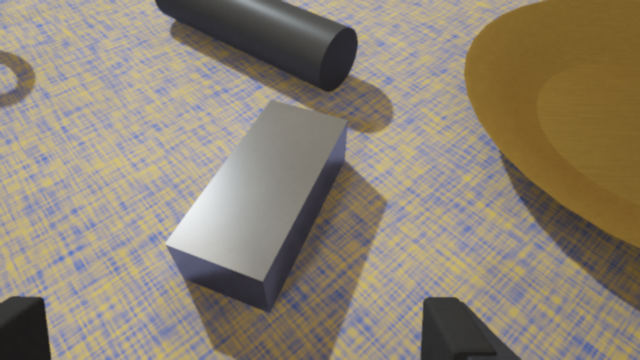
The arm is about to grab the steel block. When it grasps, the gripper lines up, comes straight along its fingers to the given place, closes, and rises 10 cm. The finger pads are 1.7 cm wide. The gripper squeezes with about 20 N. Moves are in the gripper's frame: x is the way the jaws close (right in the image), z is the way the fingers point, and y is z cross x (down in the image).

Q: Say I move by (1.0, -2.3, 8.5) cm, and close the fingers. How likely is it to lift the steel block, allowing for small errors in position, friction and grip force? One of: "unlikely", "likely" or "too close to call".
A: likely

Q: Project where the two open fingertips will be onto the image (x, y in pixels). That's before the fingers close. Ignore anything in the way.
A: (181, 185) and (401, 186)

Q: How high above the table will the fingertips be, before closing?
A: 0.9 cm

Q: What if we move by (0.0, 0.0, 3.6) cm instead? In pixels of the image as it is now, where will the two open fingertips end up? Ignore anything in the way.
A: (112, 275) and (397, 276)

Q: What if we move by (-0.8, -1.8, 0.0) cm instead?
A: (12, 265) and (395, 266)

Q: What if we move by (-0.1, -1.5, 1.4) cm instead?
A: (70, 257) and (409, 257)

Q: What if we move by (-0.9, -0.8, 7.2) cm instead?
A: (130, 225) and (363, 226)

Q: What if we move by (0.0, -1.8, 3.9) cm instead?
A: (112, 224) and (397, 224)

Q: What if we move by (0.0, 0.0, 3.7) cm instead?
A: (114, 274) and (397, 275)

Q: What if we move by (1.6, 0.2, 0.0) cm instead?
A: (107, 335) and (479, 336)
